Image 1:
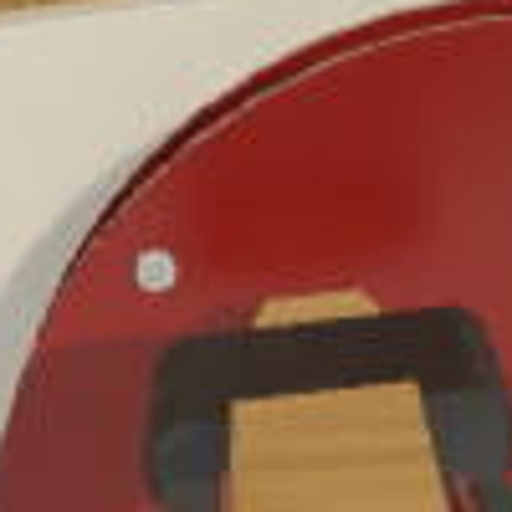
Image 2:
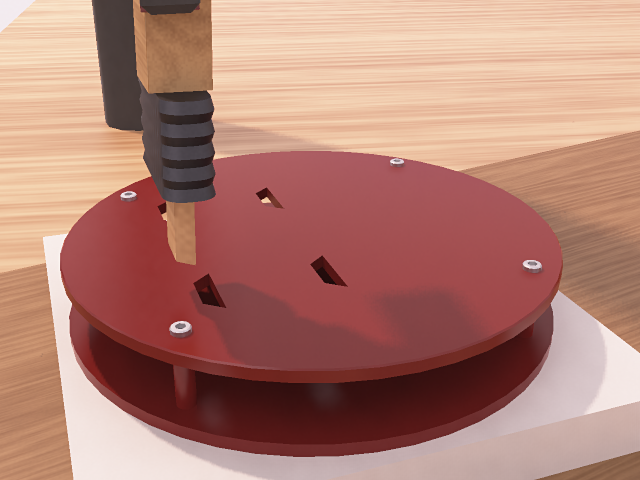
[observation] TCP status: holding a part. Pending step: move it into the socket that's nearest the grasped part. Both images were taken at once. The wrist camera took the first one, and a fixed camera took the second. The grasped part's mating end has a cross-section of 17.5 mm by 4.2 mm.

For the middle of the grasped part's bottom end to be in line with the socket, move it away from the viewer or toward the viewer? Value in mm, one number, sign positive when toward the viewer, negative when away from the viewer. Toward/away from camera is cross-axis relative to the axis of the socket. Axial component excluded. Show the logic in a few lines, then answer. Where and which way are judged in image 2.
Image 2: tip at (180, 251), socket at (207, 291)
Image 1: tip at (315, 311), socket at (300, 330)
Let g be the gap along the axis, d the offset away from image 2's camera, and s the offset to the right in image 2
s ≈ -6.0 mm
In image 2 it looks 10.3 mm out along the axis: 0.88 g + 0.48 d + 0.01 s = 10.3
In image 1 it looks 1.9 mm across the axis (right is positive): 0.99 d - 0.14 s = 1.9
Solving: g = 11.2 mm, d = 1.1 mm
Answer: 1.1
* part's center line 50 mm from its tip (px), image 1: (335, 496)
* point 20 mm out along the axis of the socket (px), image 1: (304, 384)
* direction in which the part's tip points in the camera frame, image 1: [0.00, -0.44, 0.90]
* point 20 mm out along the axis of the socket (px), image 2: (203, 219)
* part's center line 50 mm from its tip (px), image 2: (172, 48)
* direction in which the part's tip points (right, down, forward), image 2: [-0.04, 0.91, 0.42]
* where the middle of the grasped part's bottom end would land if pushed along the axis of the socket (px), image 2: (183, 291)
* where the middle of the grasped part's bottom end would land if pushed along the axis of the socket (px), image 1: (312, 284)
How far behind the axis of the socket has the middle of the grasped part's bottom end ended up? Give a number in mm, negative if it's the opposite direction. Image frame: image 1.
-5.8
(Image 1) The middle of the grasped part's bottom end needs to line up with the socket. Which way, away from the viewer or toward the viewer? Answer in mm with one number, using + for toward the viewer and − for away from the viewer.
-5.8
